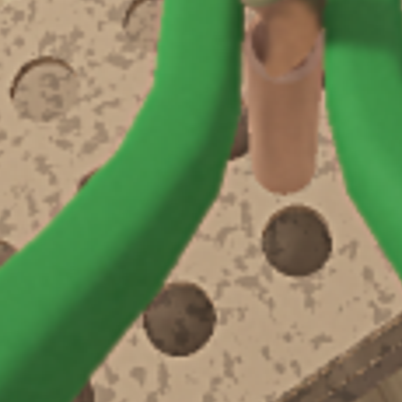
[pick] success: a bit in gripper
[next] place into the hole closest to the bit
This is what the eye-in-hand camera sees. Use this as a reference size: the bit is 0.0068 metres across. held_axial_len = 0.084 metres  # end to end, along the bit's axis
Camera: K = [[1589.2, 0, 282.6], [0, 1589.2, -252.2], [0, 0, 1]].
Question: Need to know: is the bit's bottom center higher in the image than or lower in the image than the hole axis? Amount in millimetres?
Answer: higher, 3.8 mm
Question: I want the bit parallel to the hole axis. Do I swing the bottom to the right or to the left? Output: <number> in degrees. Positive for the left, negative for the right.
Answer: 0
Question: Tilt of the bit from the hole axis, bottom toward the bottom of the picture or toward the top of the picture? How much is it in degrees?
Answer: 0 deg
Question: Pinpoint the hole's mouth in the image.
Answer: (297, 240)
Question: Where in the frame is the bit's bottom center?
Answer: (283, 163)
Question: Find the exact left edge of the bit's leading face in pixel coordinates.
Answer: (257, 163)
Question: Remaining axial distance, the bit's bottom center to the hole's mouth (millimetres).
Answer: Can't tell exactly from nearly end-on: about 12 to 31 mm. A look from the side would settle it.
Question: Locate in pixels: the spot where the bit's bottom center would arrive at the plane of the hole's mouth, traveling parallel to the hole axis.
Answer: (283, 206)
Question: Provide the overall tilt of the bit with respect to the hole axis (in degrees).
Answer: 0 deg
